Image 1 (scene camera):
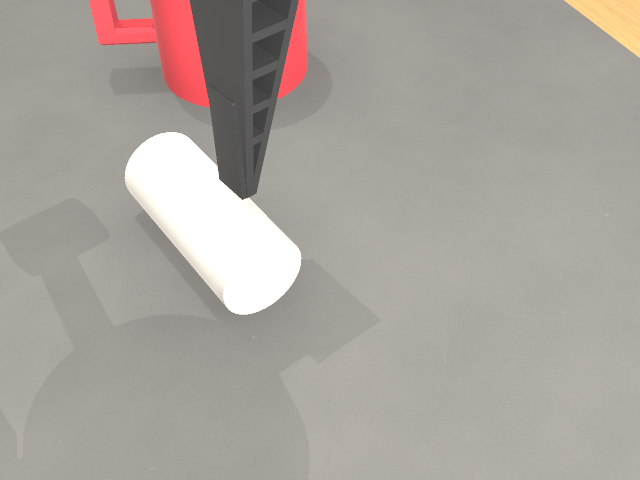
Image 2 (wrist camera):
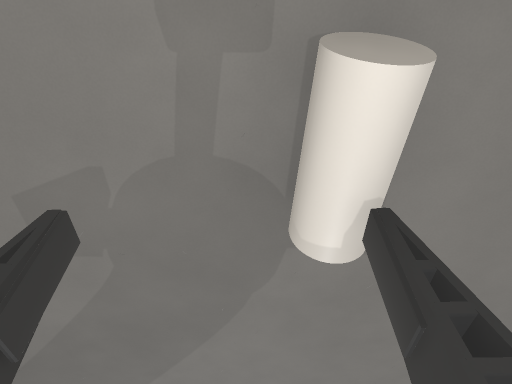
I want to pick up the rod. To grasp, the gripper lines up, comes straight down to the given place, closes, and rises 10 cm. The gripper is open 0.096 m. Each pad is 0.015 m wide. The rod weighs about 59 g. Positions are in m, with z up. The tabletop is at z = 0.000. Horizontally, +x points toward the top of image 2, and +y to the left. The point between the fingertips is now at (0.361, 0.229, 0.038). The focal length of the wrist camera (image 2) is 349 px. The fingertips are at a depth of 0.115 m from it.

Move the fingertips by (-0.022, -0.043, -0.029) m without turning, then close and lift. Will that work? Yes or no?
Yes
